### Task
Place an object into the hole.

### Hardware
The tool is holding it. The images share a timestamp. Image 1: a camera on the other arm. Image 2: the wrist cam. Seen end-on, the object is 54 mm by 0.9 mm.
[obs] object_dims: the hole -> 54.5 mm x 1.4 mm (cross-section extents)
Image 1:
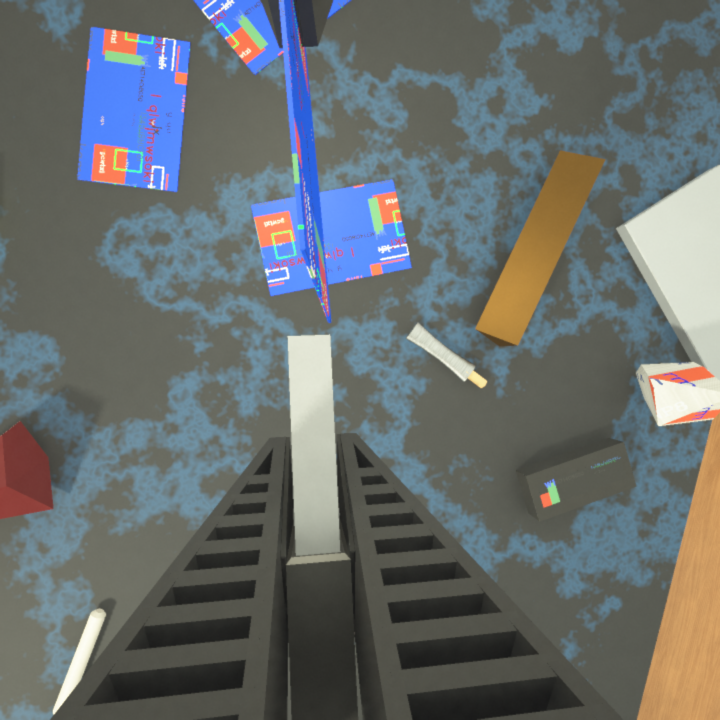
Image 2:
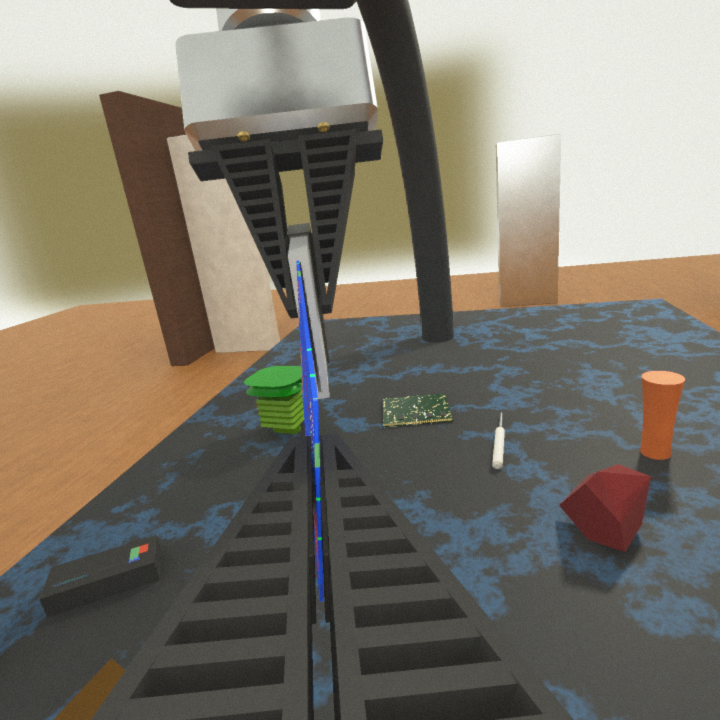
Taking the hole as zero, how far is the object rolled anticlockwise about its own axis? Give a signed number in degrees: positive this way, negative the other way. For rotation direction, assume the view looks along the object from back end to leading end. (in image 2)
-7

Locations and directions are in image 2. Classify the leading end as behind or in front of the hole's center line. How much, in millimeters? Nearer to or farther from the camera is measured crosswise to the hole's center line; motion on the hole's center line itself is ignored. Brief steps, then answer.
Image 2: leading end at [300, 334], hole at [310, 331]
Image 1: leading end at [319, 295], hole at [309, 356]
Let g be the gap along the axis, d the offset away from image 2's camera, and s the offset to the right in image 2
s ≈ -3.5 mm
In image 2 it looks 0.7 mm out along the axis: 0.37 g + 0.93 d + 0.02 s = 0.7
In image 1 it looks 13.4 mm out along the axis: 0.99 g - 0.11 d - 0.02 s = 13.4
Solving: g = 13.0 mm, d = -4.3 mm
Final answer: in front, 4.3 mm

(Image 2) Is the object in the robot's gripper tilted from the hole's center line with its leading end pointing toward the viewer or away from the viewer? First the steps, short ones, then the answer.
Leading end at [300, 334]
50 mm back along its center line: [308, 412]
If it were straight, that would be at [299, 405]
The difference has a component of 7.9 px away from the viewer
At about 3.27 px/mm, that's 7.9 / 3.27 = 2.4 mm
Its back end leans asin(2.4 / 50) = 3° that way, so its leading end points toward the viewer
Final answer: toward

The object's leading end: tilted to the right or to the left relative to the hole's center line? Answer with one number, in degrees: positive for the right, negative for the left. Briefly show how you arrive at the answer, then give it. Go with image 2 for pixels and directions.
Leading end at [300, 334]
50 mm back along its center line: [308, 412]
If it were straight, that would be at [299, 405]
The difference has a component of 9.6 px to the right
At about 3.81 px/mm, that's 9.6 / 3.81 = 2.5 mm
Its back end leans asin(2.5 / 50) = 3° that way, so its leading end points to the left
Final answer: -3

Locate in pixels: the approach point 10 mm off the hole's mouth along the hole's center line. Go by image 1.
[308, 313]

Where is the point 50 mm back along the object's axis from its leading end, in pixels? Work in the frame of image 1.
[301, 96]

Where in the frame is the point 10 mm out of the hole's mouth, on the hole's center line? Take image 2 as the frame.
[310, 341]

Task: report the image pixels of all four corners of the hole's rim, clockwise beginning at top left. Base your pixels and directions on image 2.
[297, 265], [301, 265], [321, 390], [318, 390]

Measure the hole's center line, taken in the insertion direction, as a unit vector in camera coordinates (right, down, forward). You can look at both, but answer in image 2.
[-0.10, -0.42, 0.90]

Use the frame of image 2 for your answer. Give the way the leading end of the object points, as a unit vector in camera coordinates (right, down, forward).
[-0.15, -0.46, 0.87]

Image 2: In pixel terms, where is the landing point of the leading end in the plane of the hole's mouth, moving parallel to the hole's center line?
[301, 321]

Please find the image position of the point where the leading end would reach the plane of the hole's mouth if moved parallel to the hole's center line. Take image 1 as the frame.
[322, 353]
